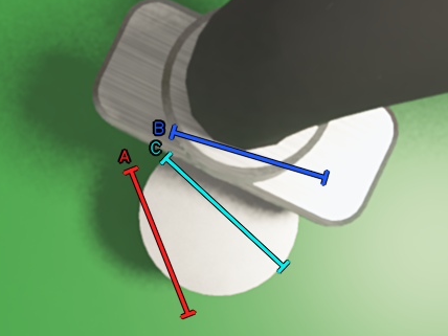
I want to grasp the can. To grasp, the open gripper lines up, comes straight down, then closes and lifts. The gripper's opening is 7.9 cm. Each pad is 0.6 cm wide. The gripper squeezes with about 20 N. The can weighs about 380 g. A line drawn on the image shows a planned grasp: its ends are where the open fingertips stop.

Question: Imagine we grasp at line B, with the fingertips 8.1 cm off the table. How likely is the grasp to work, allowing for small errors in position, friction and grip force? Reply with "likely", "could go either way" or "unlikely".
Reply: unlikely
